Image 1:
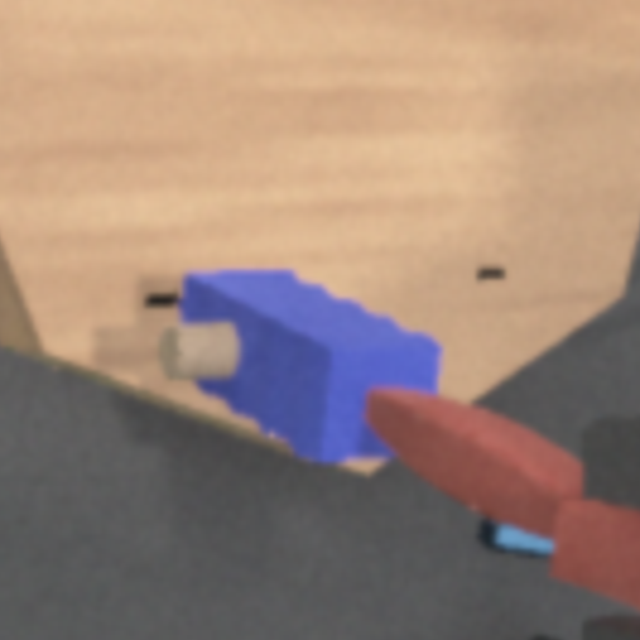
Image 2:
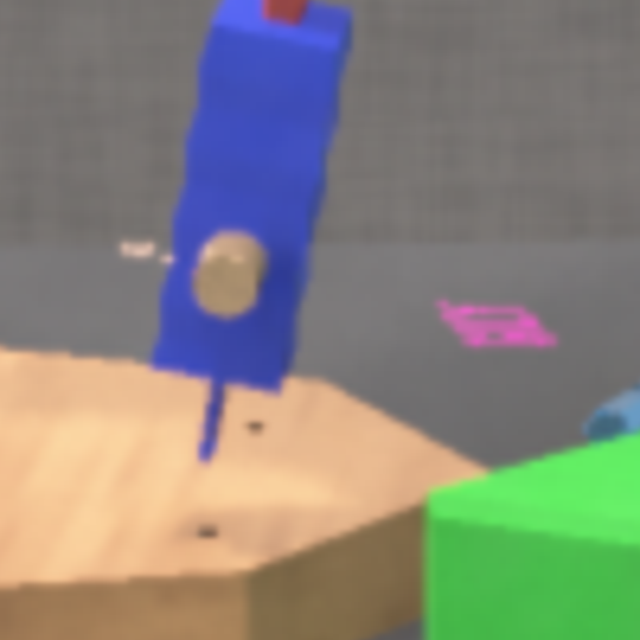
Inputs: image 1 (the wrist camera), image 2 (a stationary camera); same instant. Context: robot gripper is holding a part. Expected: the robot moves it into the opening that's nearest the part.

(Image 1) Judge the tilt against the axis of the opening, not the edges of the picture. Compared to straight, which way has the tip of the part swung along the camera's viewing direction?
Away from the camera
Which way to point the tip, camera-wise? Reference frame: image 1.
Toward the camera.
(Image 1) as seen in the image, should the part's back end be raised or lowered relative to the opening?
it should be raised.
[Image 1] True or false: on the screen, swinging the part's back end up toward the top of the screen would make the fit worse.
False
